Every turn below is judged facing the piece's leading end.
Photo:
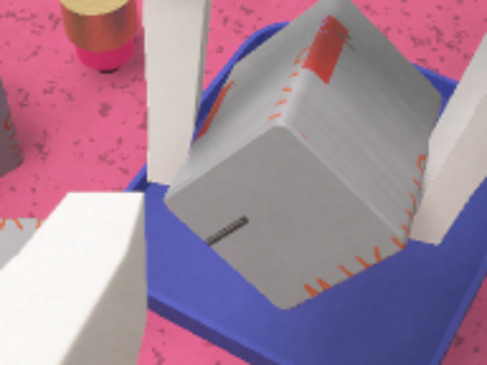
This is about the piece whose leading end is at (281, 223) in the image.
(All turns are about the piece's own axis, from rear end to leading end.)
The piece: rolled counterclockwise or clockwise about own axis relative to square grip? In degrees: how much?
Clockwise, 31.4°
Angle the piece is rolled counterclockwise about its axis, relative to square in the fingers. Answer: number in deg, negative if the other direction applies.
-31.4
